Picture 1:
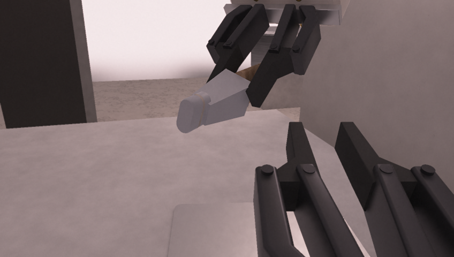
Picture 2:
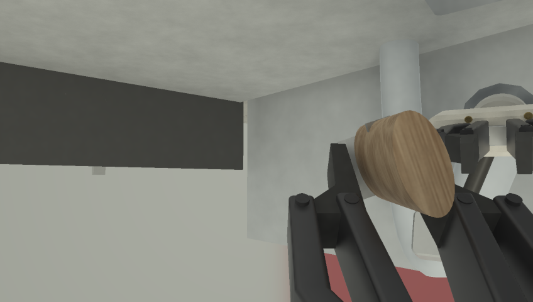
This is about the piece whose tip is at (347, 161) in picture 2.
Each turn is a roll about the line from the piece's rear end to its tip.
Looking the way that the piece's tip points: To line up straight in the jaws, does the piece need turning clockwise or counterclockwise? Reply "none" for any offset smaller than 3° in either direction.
clockwise

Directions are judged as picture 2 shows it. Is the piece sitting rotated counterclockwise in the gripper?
yes

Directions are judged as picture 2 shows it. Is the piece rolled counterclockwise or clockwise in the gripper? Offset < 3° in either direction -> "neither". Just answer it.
counterclockwise
